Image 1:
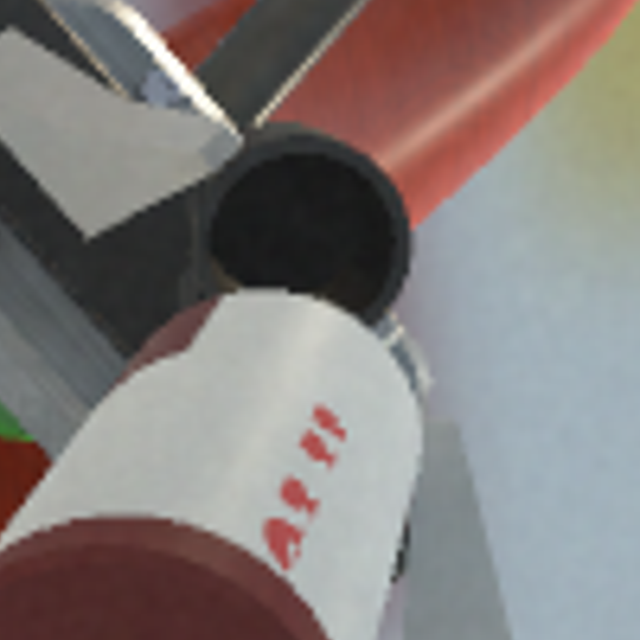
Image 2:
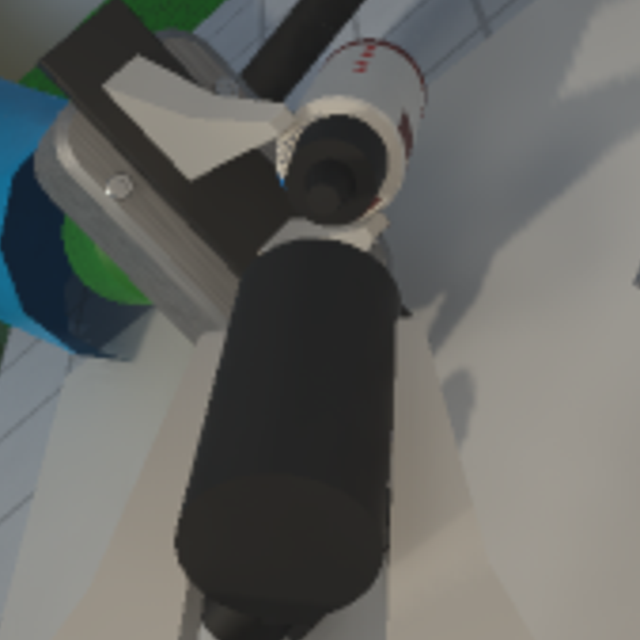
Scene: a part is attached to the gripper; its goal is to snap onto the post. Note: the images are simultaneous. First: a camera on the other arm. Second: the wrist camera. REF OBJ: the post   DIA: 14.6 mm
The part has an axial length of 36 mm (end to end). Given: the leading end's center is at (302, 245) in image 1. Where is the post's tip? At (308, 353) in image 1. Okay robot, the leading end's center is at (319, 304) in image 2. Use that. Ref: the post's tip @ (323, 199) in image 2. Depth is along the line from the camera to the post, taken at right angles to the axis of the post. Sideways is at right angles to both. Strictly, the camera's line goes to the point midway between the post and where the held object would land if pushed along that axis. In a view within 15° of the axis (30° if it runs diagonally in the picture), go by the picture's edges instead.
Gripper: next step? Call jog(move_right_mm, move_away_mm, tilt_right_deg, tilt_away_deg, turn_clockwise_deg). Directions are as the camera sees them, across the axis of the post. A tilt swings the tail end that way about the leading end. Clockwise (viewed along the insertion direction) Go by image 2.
jog(-4.5, -1.2, -7, -13, 0)
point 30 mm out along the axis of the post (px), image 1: (357, 251)
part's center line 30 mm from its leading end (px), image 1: (283, 218)
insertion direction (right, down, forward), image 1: [0.00, 0.18, -0.98]
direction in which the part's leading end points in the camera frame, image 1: [0.20, 0.02, -0.98]
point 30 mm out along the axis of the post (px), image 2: (285, 283)
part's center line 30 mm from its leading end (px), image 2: (287, 499)
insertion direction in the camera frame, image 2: [0.03, -0.28, 0.96]
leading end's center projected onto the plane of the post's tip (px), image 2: (350, 219)
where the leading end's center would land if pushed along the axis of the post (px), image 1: (244, 343)
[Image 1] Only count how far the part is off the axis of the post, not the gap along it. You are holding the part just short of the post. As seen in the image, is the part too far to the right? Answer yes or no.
No
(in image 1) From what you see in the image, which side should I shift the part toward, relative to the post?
The right
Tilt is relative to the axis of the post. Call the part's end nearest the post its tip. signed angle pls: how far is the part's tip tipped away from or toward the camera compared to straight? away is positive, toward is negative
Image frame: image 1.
-13°
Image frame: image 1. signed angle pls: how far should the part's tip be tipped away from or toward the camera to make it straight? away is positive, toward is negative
+13°
